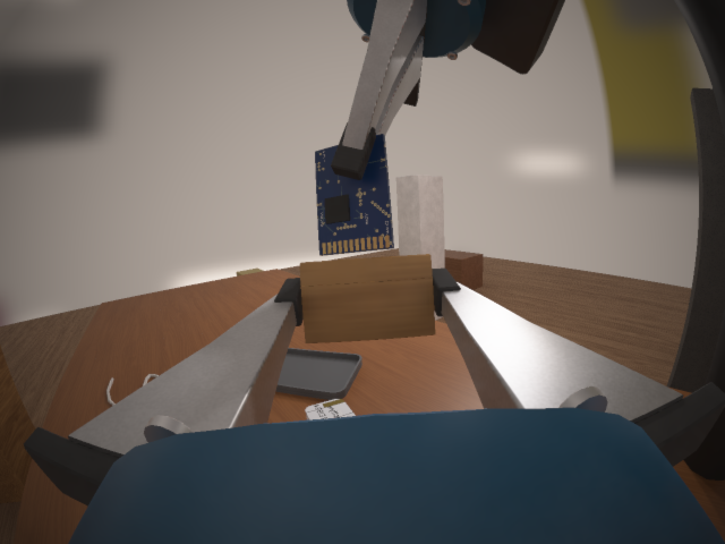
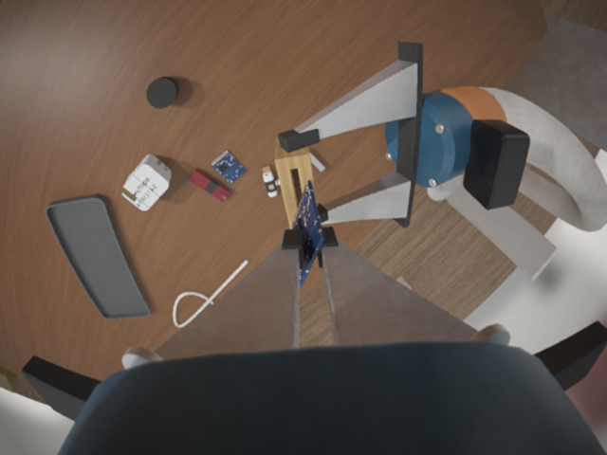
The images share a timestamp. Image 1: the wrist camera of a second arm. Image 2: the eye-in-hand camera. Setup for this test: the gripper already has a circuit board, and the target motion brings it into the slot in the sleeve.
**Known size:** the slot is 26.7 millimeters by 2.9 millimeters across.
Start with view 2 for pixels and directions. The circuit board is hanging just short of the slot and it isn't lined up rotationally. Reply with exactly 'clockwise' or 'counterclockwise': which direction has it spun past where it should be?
clockwise

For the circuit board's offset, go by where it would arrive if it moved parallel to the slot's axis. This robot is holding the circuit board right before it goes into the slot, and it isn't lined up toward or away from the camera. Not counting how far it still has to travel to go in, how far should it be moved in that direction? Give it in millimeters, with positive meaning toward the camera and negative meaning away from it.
+3.0 mm

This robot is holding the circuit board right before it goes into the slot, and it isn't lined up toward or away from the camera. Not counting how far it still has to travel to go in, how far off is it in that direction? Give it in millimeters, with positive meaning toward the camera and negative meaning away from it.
-3.0 mm

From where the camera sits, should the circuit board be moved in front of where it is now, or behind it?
in front

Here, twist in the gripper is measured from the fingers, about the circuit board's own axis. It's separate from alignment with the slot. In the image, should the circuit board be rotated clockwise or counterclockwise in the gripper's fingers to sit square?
counterclockwise
